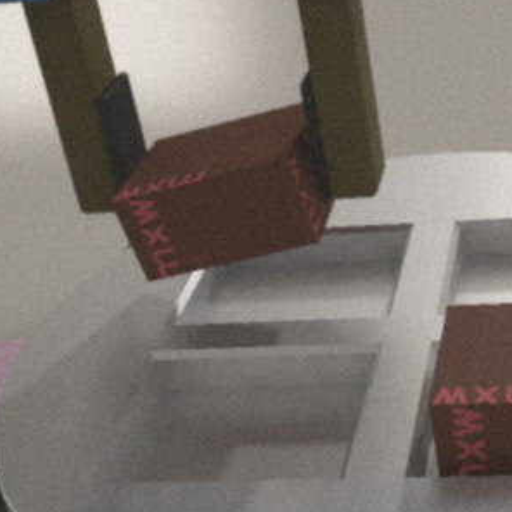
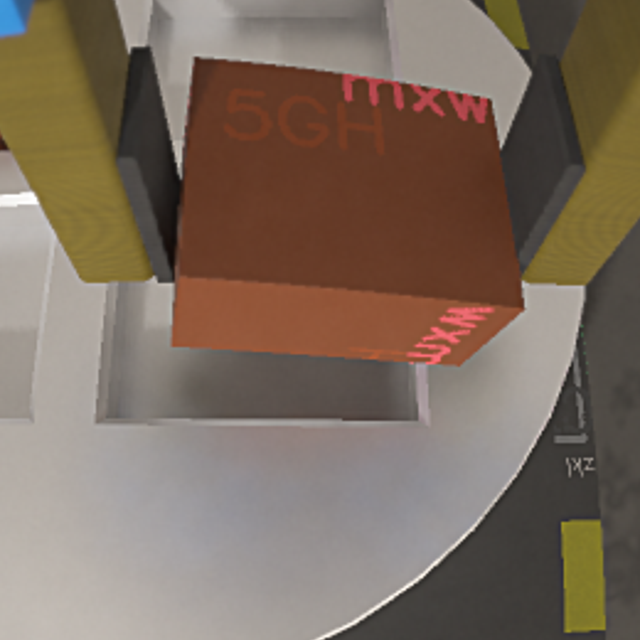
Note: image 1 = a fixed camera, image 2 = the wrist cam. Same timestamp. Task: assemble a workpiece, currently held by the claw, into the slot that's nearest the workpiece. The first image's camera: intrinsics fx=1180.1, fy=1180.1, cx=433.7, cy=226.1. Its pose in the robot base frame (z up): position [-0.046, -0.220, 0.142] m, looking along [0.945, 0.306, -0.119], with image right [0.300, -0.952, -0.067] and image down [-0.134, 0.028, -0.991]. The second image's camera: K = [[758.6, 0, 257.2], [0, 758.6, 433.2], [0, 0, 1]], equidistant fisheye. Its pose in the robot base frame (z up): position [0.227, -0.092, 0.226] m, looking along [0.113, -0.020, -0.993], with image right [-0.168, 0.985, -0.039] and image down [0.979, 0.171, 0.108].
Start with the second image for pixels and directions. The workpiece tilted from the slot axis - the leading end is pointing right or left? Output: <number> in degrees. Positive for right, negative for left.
-11
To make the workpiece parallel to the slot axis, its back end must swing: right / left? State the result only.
left
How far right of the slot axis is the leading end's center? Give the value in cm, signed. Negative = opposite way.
0.88
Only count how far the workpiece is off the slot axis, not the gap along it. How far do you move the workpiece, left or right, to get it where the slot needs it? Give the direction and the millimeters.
8.8 mm left
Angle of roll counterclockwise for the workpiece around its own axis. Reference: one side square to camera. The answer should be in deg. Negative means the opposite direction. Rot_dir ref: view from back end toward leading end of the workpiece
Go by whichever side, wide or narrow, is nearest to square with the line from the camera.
23
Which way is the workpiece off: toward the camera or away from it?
Away from the camera, 1.4 mm.
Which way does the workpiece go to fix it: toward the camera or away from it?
Toward the camera, 1.4 mm.
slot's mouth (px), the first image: (295, 271)
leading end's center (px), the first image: (249, 227)
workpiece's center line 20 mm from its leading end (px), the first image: (219, 155)
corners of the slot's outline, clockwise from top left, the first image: (219, 235), (407, 225), (384, 313), (171, 321)
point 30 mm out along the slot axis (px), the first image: (274, 161)
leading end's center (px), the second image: (318, 251)
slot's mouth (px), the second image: (263, 296)
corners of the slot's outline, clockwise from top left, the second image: (125, 194), (406, 194), (420, 418), (104, 415)
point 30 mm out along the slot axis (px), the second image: (256, 200)
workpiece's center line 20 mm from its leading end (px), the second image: (353, 179)
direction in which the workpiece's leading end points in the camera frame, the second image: [-0.15, 0.25, 0.96]
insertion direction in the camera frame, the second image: [0.03, 0.26, 0.97]
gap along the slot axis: 1.36 cm
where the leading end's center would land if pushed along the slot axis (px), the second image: (315, 289)
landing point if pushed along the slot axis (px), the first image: (260, 275)
